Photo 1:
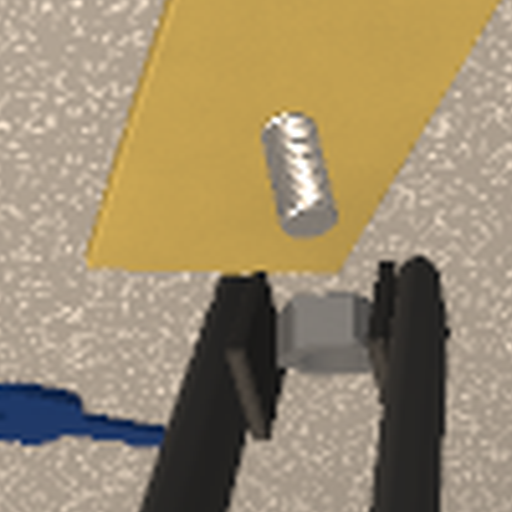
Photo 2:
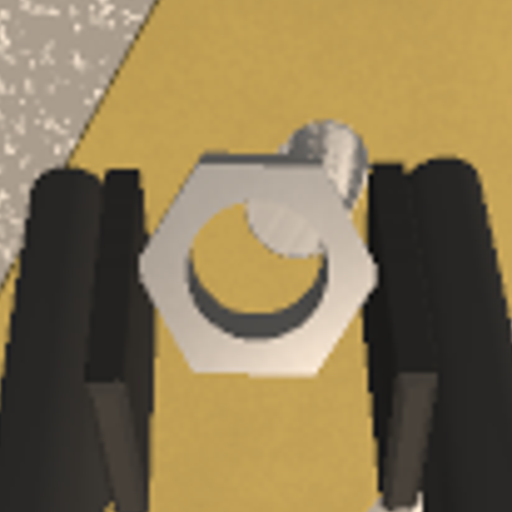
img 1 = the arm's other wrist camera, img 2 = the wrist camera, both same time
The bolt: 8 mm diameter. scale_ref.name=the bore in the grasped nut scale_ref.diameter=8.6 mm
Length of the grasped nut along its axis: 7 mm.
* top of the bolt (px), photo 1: (309, 223)
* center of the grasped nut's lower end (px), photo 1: (331, 309)
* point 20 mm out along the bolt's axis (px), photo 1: (342, 356)
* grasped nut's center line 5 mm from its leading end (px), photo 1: (332, 347)
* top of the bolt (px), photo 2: (293, 210)
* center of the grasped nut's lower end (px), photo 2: (256, 250)
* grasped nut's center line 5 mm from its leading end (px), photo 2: (257, 265)
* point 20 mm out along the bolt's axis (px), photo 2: (231, 301)
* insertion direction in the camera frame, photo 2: [0.18, -0.27, 0.95]
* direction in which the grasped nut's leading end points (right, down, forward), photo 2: [-0.04, -0.15, 0.99]
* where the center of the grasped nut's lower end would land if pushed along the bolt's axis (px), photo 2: (293, 199)
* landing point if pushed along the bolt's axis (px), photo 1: (311, 226)
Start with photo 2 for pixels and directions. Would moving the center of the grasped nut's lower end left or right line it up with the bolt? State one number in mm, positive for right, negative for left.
0.0
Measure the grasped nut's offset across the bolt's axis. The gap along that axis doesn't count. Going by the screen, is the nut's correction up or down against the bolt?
The correction is down on the screen.
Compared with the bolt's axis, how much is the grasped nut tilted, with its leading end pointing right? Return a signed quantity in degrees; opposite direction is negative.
-13
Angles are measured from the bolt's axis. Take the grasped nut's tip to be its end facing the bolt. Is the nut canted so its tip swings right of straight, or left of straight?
Left
